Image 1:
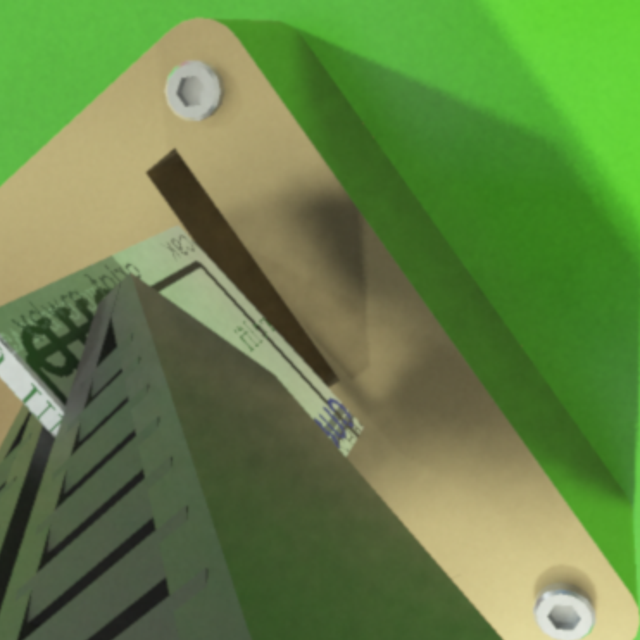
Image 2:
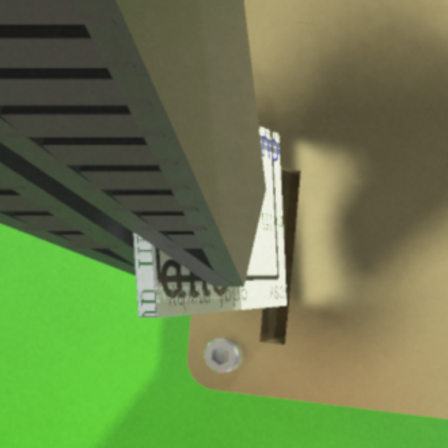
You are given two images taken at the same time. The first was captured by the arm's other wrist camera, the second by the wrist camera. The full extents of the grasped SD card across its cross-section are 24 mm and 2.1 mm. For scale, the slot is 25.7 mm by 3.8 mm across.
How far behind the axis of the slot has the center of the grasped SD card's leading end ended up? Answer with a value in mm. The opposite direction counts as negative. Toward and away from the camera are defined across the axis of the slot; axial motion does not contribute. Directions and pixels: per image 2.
-0.4
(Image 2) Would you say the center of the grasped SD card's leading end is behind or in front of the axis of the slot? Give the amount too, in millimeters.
in front, 0.4 mm
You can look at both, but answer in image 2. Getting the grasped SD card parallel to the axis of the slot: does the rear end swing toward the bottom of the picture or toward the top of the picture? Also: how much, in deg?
0 degrees
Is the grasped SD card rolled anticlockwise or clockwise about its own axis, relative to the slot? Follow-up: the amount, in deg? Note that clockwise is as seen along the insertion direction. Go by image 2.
anticlockwise, 8 degrees
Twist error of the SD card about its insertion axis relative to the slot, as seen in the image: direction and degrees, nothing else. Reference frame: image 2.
counterclockwise 8°
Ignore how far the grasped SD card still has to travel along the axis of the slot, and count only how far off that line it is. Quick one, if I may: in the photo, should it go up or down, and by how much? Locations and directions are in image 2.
Down, 5.2 mm
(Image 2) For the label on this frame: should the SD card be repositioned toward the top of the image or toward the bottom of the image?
Bottom
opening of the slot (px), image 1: (241, 275)
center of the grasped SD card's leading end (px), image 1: (263, 332)
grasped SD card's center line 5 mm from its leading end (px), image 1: (245, 348)
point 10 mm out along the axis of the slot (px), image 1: (202, 301)
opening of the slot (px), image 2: (280, 257)
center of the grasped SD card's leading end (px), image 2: (275, 220)
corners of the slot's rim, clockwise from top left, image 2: (274, 167), (301, 170), (285, 345), (259, 341)
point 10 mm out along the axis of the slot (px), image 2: (248, 255)
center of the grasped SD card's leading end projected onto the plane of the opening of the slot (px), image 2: (284, 222)
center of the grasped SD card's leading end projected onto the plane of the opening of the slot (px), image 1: (273, 323)
